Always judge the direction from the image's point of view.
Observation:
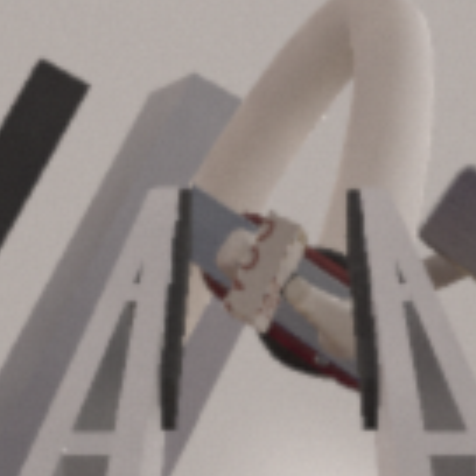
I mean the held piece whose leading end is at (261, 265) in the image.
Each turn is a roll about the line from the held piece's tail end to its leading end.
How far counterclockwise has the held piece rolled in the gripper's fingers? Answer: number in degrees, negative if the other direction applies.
9
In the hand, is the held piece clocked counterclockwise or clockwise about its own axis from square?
counterclockwise
